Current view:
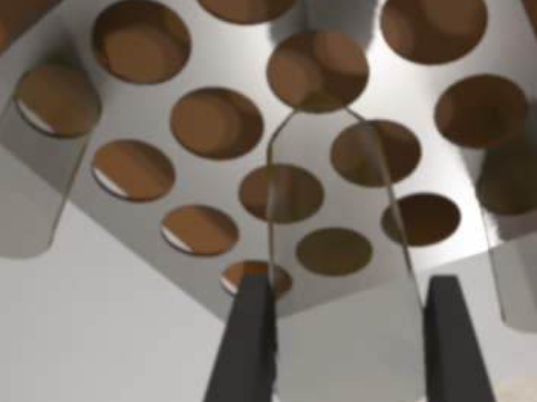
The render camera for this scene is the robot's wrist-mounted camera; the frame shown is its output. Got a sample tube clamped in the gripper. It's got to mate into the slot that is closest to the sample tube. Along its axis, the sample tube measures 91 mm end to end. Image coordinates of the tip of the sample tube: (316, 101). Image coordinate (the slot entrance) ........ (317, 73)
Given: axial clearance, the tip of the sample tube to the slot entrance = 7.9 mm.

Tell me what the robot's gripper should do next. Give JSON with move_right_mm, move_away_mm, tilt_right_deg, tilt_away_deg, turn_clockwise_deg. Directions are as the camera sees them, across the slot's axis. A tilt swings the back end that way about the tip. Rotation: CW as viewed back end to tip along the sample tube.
{"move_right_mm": 0.2, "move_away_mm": -4.0, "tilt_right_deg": -5, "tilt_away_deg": 5, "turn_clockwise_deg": 0}
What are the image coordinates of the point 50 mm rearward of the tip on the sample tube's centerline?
(333, 222)
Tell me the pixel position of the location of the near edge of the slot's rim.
(319, 29)
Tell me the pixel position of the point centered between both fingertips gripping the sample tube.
(349, 297)
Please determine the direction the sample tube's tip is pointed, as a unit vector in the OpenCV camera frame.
[-0.11, -0.78, 0.62]
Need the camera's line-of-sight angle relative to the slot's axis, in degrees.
33.6 degrees
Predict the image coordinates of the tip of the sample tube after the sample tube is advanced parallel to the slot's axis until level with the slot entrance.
(316, 85)
